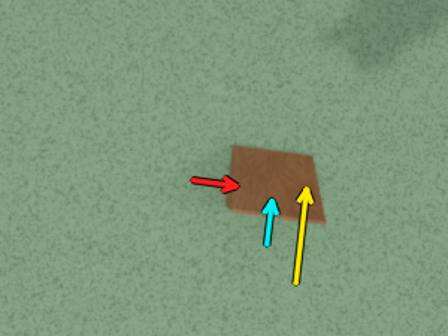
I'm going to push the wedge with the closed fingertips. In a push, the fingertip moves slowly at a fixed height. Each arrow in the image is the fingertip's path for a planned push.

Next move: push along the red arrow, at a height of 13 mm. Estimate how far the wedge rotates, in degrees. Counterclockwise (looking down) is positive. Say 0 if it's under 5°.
0
